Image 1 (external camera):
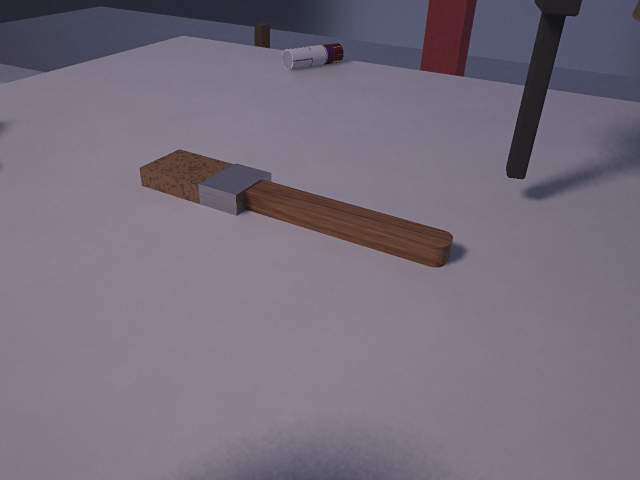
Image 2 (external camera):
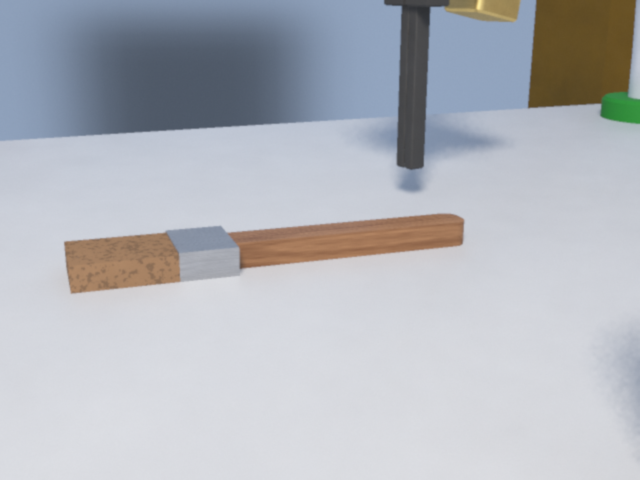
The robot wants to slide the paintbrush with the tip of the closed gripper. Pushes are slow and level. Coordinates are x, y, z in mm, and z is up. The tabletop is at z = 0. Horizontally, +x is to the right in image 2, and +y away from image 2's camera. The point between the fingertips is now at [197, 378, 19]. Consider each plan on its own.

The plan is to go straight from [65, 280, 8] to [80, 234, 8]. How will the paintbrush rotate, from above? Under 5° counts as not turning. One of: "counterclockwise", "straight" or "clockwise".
counterclockwise

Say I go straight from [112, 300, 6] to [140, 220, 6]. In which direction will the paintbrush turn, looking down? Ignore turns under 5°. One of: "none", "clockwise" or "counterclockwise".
clockwise

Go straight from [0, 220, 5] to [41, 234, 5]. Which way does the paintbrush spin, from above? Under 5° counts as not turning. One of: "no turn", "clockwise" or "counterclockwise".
no turn

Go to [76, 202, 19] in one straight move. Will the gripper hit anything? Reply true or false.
false

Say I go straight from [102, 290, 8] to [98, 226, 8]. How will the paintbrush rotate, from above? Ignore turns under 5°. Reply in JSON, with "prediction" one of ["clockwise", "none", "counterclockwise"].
{"prediction": "counterclockwise"}
